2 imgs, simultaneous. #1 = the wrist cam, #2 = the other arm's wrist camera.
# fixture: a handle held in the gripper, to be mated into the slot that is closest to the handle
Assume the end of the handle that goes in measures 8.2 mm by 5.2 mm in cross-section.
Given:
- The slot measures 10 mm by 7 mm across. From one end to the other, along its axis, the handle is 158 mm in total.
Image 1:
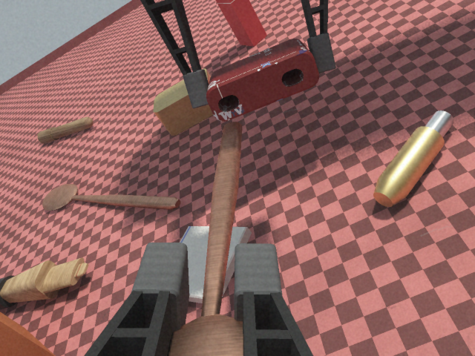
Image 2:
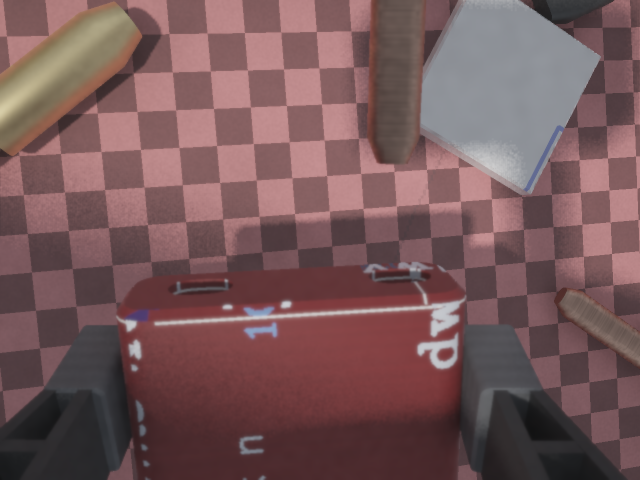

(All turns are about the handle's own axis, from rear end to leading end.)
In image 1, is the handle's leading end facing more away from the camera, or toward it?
Away
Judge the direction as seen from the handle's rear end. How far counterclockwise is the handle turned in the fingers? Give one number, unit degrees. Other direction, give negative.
+13
